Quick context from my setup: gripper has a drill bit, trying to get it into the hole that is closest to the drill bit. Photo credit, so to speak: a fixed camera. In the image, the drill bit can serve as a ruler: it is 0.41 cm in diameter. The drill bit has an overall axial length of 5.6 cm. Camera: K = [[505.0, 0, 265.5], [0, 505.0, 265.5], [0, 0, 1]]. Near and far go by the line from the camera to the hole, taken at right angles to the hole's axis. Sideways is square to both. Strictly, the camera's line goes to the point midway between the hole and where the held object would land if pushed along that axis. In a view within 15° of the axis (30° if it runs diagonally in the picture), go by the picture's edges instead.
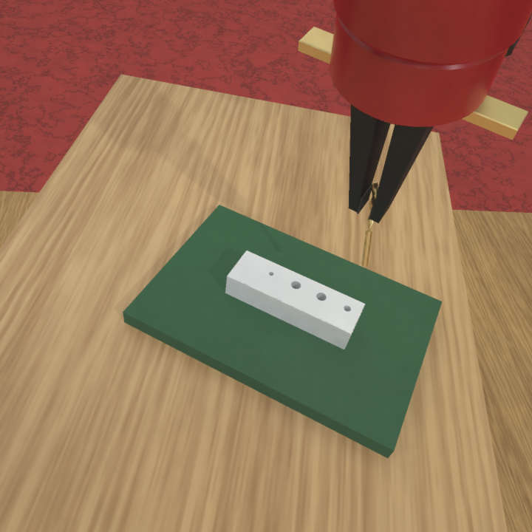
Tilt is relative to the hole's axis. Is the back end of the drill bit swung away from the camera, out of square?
Yes
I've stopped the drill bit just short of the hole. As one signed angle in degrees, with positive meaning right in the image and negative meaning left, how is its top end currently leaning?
-13°
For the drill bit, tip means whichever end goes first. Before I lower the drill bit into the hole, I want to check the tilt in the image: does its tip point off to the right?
Yes
